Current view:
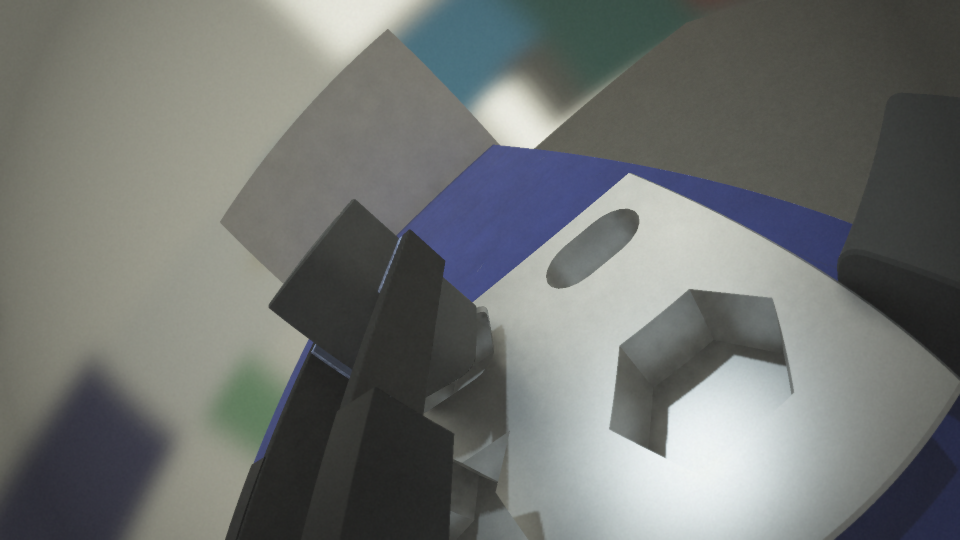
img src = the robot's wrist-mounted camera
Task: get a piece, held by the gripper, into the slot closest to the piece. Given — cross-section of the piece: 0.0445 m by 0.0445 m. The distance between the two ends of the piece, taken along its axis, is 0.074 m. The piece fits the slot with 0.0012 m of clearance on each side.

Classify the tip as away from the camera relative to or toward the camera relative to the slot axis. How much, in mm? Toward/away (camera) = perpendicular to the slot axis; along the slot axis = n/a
toward, 1.5 mm
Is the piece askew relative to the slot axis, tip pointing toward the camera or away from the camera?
away
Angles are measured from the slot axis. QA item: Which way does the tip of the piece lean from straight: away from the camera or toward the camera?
The tip leans 2.0° away from the camera.
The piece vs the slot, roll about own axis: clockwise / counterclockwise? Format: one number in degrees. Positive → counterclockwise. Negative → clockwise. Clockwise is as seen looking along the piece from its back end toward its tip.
-8.0
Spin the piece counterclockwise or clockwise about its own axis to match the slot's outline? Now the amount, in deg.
counterclockwise, 8.0°
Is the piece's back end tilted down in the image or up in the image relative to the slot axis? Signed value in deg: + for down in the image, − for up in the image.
2.3
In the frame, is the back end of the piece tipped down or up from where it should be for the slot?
down
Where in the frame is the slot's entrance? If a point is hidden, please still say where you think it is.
(449, 358)
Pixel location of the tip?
(441, 354)
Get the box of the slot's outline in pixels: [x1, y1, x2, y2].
[411, 303, 492, 418]
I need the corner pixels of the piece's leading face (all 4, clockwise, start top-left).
(417, 343), (476, 300), (475, 368), (405, 409)
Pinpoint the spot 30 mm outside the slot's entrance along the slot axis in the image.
(401, 318)
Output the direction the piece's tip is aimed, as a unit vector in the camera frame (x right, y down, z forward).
[0.67, 0.62, 0.40]
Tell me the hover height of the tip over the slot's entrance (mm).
5.1 mm
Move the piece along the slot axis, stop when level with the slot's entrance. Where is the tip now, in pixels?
(449, 360)
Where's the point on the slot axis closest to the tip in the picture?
(441, 352)
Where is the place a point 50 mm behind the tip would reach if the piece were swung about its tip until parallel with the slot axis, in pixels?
(357, 283)
